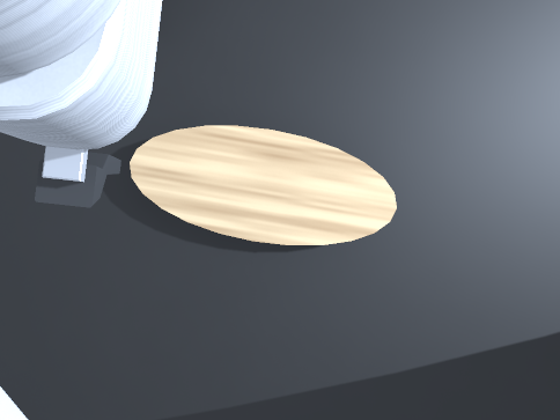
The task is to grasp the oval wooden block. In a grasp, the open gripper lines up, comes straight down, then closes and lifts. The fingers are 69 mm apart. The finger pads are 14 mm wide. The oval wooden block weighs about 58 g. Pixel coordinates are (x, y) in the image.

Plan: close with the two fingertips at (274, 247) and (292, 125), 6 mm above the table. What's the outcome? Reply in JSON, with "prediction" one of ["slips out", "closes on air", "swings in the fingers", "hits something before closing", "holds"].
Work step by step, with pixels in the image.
Way in: clear.
The fingers overlap it by 8 mm from their tips.
Width at the pads: 59 mm
Once gripped, the pads press on it head-on.
Weight: about 58 g
Center of mass: (261, 185), 12 mm horizontally from the middle of where it's gripped
The pads can hold that.
Answer: {"prediction": "holds"}
